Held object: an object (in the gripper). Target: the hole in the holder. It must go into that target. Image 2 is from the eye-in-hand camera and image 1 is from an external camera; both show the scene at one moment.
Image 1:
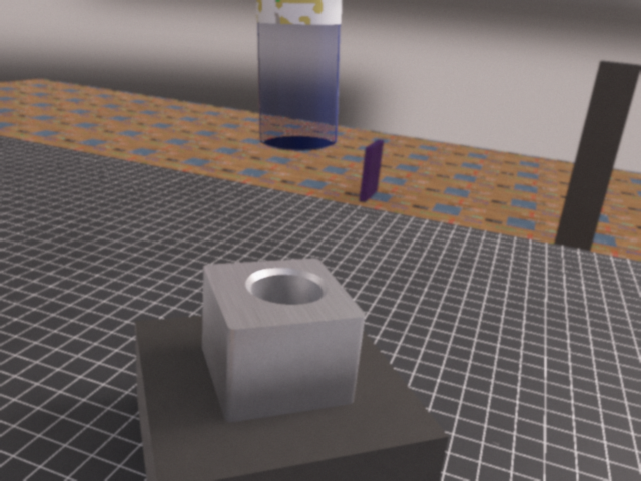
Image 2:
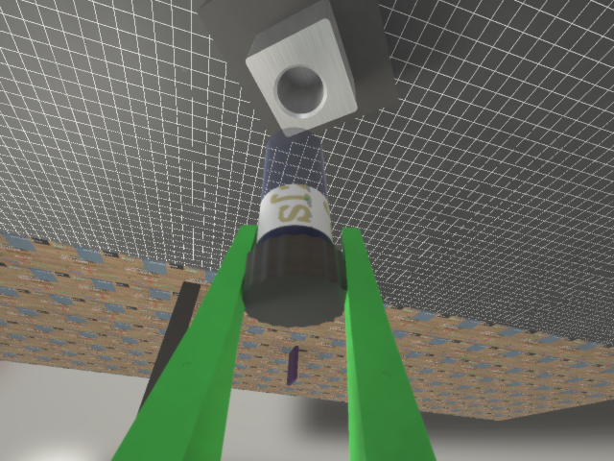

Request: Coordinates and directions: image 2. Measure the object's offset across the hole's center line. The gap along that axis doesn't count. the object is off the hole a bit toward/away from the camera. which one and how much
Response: away, 3 mm
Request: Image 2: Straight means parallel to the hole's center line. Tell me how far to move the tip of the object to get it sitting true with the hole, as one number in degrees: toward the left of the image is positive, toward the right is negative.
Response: -4°
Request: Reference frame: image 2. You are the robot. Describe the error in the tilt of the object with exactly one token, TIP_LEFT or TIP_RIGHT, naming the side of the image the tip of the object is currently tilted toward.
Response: TIP_LEFT
